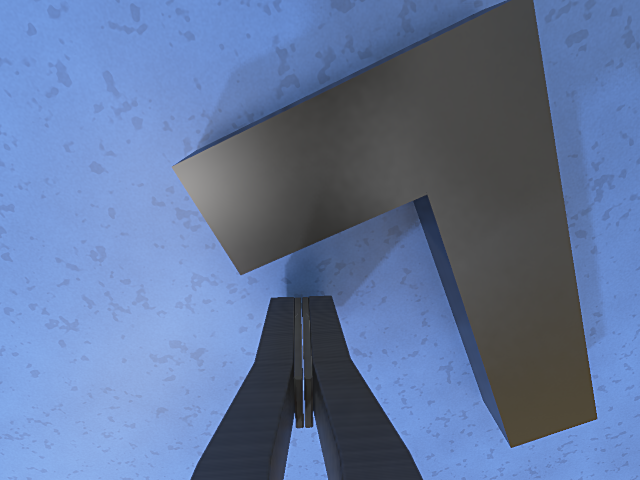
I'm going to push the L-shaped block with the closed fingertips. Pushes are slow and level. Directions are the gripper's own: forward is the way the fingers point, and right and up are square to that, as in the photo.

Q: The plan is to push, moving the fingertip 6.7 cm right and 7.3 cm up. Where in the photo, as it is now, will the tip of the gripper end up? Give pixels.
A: [583, 49]

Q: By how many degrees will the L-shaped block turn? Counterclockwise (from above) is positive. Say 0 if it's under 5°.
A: -38
